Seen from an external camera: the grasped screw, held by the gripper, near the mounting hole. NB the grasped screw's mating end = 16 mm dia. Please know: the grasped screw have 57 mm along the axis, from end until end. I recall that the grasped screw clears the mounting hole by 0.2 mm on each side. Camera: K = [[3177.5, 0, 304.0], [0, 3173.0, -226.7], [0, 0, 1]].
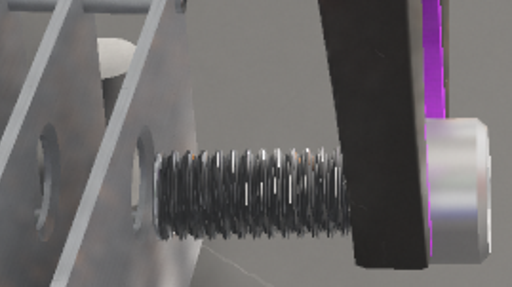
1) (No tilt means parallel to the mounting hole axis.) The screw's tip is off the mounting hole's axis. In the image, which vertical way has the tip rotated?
Down
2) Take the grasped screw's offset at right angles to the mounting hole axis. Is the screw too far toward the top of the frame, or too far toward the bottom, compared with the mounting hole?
Too far toward the bottom
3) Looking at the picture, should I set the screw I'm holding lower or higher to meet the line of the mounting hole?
higher
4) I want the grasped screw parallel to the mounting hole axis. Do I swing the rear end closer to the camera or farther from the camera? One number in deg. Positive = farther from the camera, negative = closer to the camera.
-3
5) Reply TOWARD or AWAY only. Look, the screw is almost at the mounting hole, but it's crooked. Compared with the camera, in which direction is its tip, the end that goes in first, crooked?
TOWARD
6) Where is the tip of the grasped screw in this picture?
(157, 195)
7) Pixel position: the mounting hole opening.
(143, 185)
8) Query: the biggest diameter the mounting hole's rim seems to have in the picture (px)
96
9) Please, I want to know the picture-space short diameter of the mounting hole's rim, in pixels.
19
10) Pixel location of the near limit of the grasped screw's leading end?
(151, 195)
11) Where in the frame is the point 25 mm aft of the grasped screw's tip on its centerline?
(302, 193)
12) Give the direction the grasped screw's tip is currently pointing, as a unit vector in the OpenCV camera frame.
[-1.00, 0.03, 0.09]
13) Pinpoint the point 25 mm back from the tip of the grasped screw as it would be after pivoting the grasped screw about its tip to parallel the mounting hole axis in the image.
(301, 200)
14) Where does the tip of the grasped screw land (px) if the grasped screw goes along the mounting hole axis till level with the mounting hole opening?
(144, 195)
